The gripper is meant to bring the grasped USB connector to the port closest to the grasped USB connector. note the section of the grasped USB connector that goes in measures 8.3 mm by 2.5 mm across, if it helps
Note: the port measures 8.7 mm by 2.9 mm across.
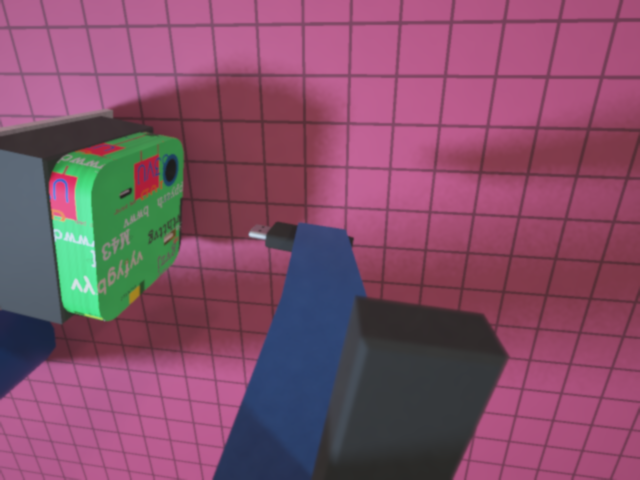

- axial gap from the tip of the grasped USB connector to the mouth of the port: 54.9 mm
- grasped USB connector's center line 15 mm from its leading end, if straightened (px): (292, 239)
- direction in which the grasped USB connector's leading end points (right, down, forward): [-0.97, -0.18, 0.13]
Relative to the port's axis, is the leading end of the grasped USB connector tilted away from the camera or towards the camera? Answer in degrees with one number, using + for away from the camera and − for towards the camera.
2.9
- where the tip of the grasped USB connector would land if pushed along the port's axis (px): (113, 199)
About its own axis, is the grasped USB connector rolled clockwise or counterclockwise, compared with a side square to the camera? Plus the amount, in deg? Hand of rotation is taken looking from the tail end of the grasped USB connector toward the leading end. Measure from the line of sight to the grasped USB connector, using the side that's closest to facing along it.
counterclockwise, 25.3°
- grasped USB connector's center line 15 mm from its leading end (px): (292, 237)
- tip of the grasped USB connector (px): (252, 230)
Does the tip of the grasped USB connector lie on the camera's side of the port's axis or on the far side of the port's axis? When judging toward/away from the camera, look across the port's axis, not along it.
camera's side
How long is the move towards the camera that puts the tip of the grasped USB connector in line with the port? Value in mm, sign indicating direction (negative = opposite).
-7.3
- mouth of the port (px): (126, 193)
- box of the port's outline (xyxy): [119, 187, 132, 198]
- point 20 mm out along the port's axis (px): (173, 203)
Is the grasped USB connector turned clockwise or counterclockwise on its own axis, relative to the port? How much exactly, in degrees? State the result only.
0.0°
